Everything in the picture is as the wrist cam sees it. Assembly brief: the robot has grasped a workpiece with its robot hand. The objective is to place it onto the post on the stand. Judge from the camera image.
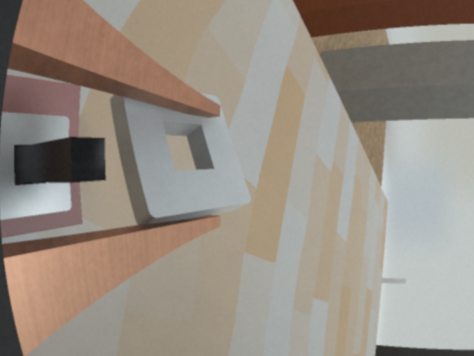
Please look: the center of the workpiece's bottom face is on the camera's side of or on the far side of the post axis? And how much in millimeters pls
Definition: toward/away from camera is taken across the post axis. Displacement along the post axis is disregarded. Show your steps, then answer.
Leading end at (174, 157), post at (88, 159)
Gap along the axis ≈ 12.6 mm
Pushed straight on, it lands at (137, 159)
Its miss has a component of 48.6 px away from the camera
Scale that way ≈ 3.44 px/mm
Offset = 48.6 / 3.44 = 14.1 mm
Answer: Far side, 14.1 mm
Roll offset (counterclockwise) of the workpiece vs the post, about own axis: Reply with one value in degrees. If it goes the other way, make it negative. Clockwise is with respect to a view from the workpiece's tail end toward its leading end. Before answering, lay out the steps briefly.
Across its leading end, its midline runs from (160, 102) to (192, 218)
Matched to the post, that would run from (159, 102) to (193, 218)
So it's rolled about 2° clockwise
Answer: -2
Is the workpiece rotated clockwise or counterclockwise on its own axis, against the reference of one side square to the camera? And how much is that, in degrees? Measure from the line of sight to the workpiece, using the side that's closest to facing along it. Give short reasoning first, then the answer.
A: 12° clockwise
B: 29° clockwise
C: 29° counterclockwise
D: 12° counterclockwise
Across its leading end, its midline runs from (160, 102) to (192, 218)
Square to the camera, that would run from (138, 106) to (212, 207)
So it's rolled about 29° clockwise
Answer: B
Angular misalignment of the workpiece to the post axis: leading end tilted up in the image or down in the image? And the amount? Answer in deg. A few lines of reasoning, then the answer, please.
Leading end at (174, 157)
10 mm back along its center line: (201, 136)
If it were straight, that would be at (209, 155)
The difference has a component of 19.9 px up in the image
At about 5.1 px/mm, that's 19.9 / 5.1 = 3.9 mm
Its tail end leans asin(3.9 / 10) = 23° that way, so its leading end points down in the image
Answer: Down, 23°
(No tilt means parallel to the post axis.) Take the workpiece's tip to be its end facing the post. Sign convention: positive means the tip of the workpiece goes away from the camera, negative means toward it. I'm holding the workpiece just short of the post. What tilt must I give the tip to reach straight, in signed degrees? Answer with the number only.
-8
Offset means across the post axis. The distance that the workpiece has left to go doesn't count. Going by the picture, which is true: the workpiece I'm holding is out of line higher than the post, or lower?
lower
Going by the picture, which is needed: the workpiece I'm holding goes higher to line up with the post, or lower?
higher
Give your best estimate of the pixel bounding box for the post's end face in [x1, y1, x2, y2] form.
[70, 136, 106, 182]
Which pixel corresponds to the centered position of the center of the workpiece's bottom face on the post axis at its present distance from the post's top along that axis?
(123, 156)
